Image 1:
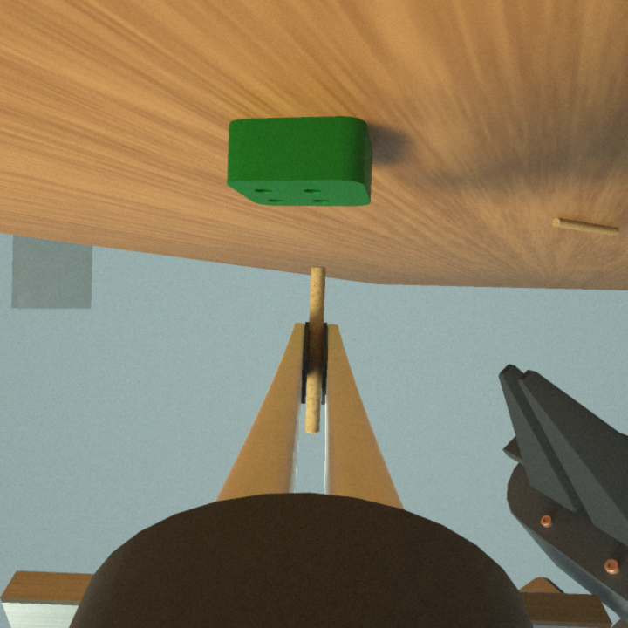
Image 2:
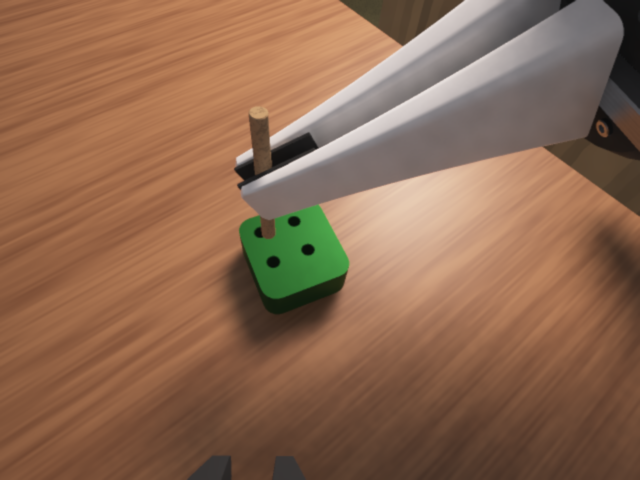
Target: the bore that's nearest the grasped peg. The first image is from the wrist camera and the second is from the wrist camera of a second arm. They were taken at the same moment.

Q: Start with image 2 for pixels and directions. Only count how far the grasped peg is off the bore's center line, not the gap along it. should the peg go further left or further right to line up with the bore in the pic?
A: further right
